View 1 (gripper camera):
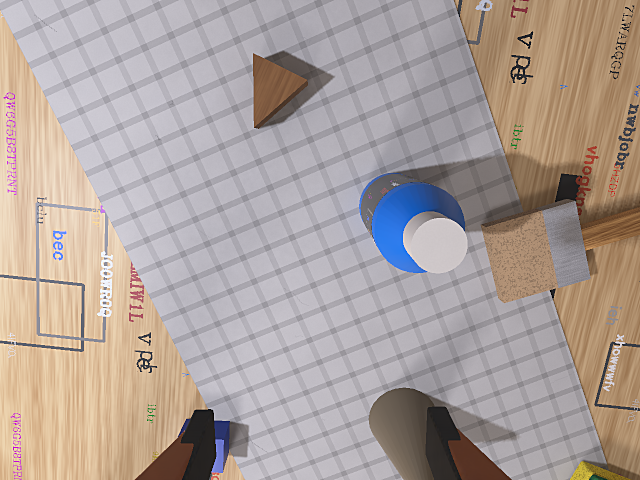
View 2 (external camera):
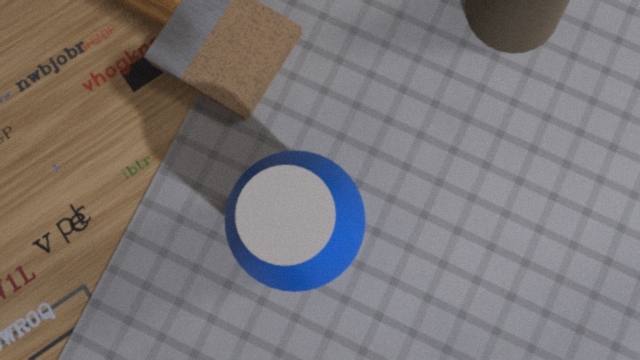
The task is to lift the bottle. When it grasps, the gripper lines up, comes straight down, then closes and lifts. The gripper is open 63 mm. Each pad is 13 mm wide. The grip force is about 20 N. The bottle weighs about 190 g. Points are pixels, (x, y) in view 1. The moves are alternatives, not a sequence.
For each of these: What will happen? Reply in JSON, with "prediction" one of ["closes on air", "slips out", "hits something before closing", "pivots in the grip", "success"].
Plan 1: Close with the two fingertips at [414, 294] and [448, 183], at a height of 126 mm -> {"prediction": "success"}
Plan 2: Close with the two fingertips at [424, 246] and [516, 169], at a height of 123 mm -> {"prediction": "hits something before closing"}
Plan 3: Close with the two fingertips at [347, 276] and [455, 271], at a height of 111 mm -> {"prediction": "slips out"}
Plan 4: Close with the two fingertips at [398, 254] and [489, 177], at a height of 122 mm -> {"prediction": "success"}
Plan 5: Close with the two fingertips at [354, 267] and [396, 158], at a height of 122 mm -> {"prediction": "closes on air"}
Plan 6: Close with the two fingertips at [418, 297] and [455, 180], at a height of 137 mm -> {"prediction": "success"}
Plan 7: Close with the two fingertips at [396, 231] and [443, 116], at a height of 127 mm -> {"prediction": "hits something before closing"}
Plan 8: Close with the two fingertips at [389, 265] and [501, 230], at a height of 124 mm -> {"prediction": "success"}
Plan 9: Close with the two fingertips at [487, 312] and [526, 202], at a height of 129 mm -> {"prediction": "closes on air"}
